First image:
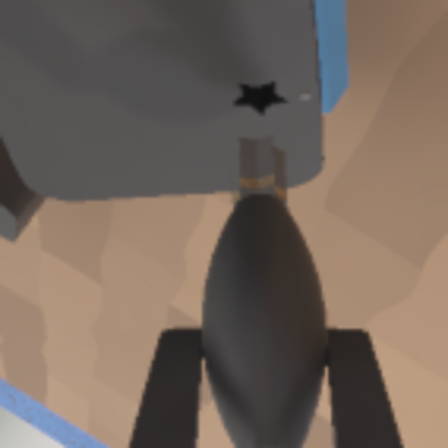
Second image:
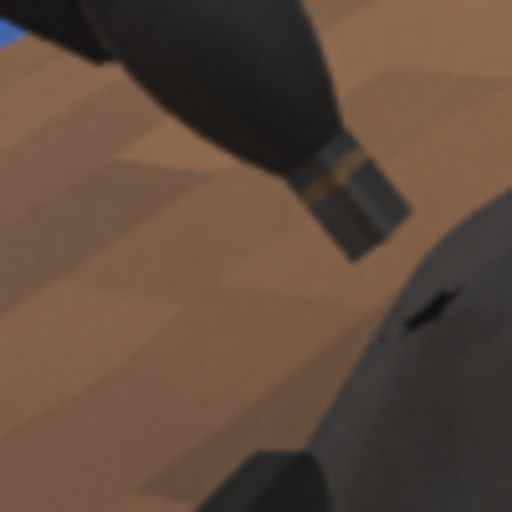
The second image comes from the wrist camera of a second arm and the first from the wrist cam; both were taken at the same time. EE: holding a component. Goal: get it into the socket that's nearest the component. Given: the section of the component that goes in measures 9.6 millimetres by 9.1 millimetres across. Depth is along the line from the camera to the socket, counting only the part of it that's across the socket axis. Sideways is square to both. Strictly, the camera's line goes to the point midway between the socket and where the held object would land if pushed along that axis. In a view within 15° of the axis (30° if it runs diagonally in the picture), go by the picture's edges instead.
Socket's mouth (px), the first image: (259, 97)
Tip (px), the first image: (257, 148)
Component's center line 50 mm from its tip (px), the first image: (267, 408)
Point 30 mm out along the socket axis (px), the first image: (259, 238)
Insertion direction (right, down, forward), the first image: [0.00, -0.92, 0.40]
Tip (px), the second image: (382, 237)
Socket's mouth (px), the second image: (429, 311)
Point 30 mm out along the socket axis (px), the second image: (273, 113)
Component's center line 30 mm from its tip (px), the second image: (222, 39)
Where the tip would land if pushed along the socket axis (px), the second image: (435, 303)
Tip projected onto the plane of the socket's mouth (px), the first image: (257, 102)

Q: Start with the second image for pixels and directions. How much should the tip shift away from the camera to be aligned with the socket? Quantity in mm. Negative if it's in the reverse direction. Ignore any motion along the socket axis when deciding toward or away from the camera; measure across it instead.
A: -1.0

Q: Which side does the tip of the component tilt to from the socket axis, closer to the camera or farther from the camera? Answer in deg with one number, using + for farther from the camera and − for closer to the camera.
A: -1.5
